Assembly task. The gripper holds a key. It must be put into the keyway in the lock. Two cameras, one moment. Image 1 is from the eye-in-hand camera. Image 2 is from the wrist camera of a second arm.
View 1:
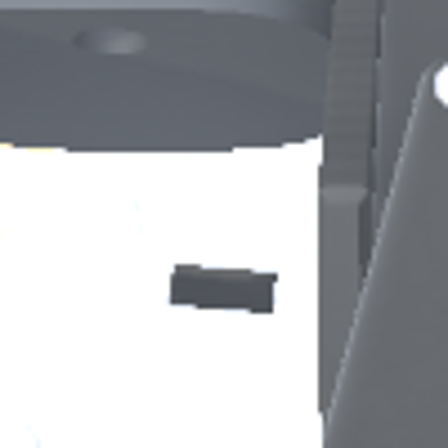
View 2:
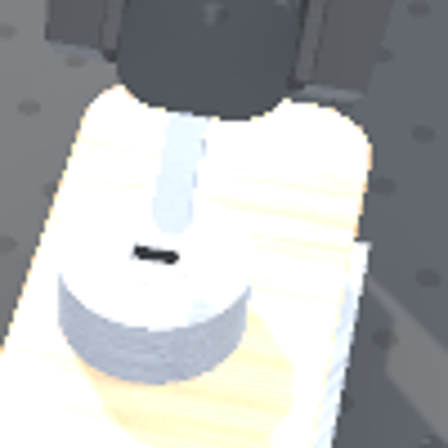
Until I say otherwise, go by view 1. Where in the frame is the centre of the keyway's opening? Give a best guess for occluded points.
(222, 288)
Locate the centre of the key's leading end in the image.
(190, 240)
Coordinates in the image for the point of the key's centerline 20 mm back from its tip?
(161, 154)
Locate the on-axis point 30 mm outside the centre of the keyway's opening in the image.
(220, 181)
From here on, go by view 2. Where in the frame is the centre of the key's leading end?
(170, 228)
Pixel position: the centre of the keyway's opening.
(155, 255)
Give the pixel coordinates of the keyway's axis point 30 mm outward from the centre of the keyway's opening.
(166, 116)
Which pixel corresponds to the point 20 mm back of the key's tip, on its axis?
(188, 139)
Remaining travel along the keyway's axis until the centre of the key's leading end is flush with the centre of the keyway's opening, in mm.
8.1 mm
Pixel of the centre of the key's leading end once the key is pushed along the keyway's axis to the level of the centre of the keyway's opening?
(167, 263)
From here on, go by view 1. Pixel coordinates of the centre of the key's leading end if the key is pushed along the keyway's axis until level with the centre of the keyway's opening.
(192, 267)
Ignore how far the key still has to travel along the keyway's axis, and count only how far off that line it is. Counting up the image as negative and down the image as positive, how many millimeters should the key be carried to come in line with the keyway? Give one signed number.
+1.5 mm
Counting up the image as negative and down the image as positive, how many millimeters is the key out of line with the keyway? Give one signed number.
-1.5 mm
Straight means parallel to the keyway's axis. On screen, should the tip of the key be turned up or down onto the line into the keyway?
up
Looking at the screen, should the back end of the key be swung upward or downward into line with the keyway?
downward
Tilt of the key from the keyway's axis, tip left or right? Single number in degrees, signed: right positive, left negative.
4.3
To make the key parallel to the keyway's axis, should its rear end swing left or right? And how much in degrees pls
right, 4.3 deg
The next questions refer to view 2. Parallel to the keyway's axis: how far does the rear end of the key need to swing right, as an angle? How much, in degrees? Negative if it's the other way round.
-4.2
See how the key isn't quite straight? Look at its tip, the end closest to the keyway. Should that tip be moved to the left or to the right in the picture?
Right
